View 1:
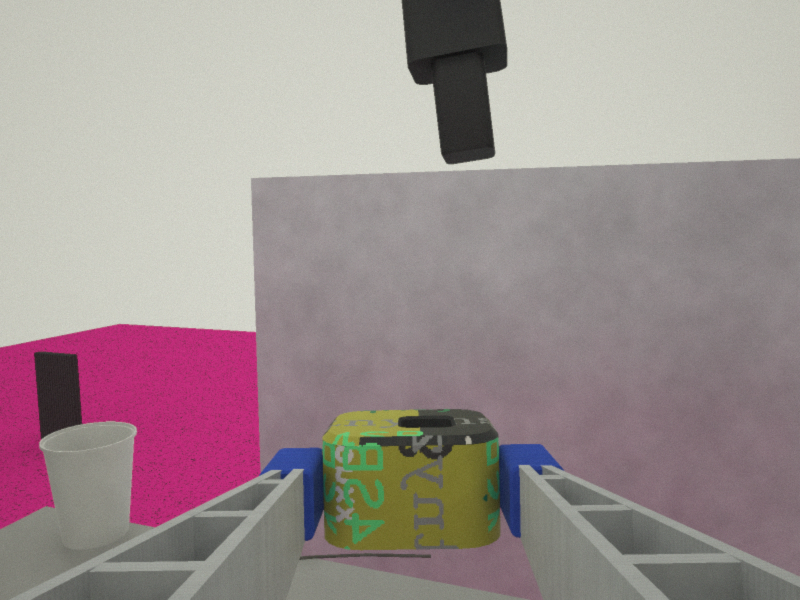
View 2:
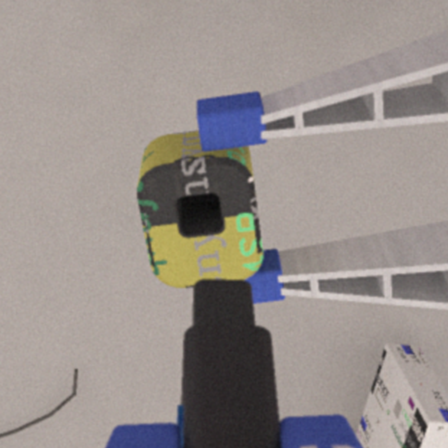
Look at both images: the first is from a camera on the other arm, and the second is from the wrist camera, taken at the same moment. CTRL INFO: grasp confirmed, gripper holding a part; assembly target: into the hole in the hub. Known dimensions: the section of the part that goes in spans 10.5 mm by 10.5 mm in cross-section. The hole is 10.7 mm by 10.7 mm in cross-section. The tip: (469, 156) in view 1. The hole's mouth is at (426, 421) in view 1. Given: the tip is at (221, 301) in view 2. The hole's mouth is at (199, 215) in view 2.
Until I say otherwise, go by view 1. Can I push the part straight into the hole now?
Not yet. Swing the part's back end 5° right, pivoting on its tip. Twist it 10° counterclockwise, as seen from its back end. Move the part 9.9 mm left and 4.9 mm away from the camera. Then push it straight in.
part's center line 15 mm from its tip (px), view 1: (460, 82)
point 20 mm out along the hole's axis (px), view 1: (424, 326)
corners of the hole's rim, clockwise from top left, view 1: (401, 416), (449, 415), (453, 426), (400, 427)
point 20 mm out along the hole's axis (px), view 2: (199, 255)
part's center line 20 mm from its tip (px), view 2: (225, 378)
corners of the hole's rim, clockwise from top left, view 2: (175, 198), (218, 193), (224, 231), (181, 236)
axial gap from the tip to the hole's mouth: 54.5 mm
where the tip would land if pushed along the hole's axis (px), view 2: (217, 177)
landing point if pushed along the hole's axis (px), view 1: (474, 426)
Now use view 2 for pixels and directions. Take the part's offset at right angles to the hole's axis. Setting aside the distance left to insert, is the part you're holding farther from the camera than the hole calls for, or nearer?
Nearer
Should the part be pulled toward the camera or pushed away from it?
pushed
